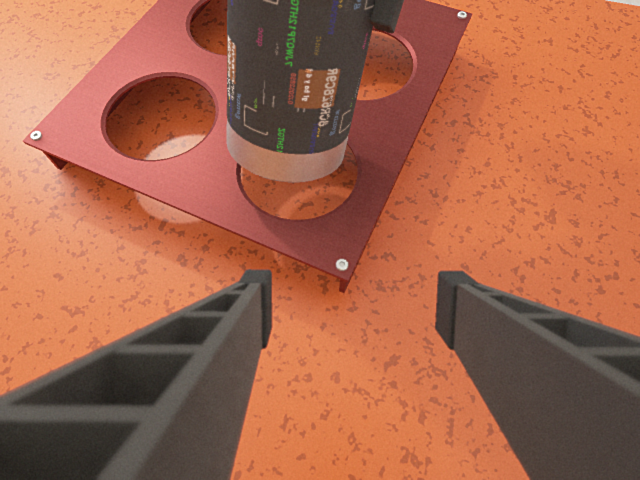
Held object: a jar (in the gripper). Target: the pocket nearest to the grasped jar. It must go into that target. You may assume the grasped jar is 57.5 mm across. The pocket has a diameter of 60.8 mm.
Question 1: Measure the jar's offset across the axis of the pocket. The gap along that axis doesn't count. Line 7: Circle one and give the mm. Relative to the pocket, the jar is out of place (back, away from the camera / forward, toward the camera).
Back, away from the camera, 3 mm
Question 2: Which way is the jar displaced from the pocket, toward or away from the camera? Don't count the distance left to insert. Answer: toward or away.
away
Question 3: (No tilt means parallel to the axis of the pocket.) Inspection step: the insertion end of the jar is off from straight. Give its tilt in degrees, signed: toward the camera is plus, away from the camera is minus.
17.3°
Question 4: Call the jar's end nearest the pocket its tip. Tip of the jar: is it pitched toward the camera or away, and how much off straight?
Toward, 17.3°
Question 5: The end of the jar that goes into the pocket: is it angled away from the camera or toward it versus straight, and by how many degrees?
Toward the camera, 17.3°
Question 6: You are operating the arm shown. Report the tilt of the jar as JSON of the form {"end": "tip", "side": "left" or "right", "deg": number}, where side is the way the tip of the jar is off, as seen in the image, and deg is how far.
{"end": "tip", "side": "left", "deg": 10.4}
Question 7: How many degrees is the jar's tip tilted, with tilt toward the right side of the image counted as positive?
-10.4°
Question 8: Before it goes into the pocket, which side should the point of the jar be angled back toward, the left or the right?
It should be angled back toward the right.
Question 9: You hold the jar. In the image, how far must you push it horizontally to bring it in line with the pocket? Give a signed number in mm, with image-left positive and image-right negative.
-6 mm
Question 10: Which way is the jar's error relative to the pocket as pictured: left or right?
Left
